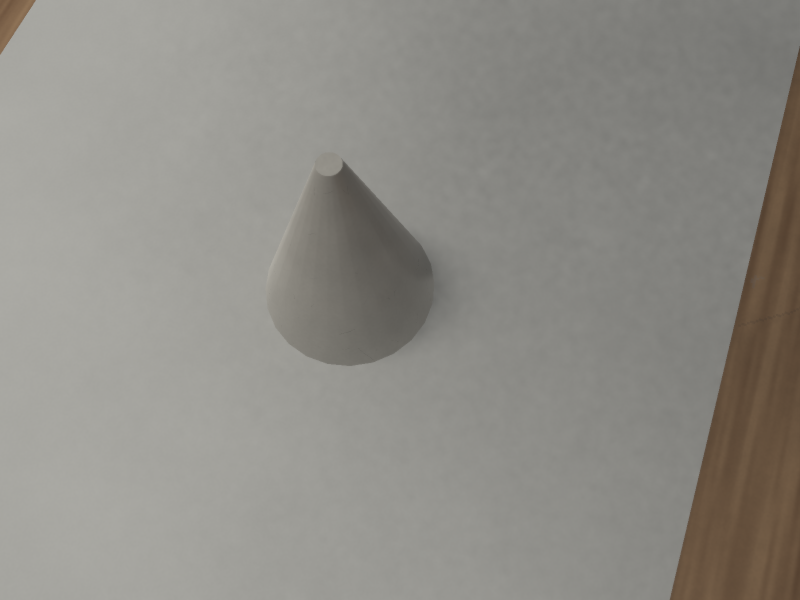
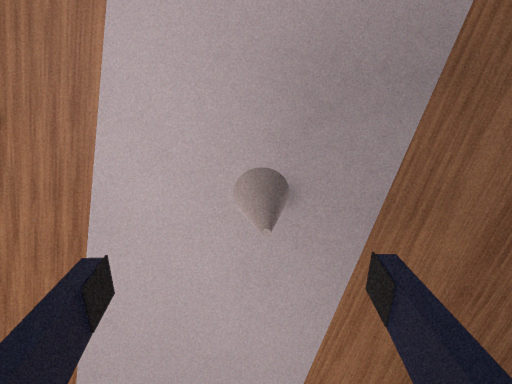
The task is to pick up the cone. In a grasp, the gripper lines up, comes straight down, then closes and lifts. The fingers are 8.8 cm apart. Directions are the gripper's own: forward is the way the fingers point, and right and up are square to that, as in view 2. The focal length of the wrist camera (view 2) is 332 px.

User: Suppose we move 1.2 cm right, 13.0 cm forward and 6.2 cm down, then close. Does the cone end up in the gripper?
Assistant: No.
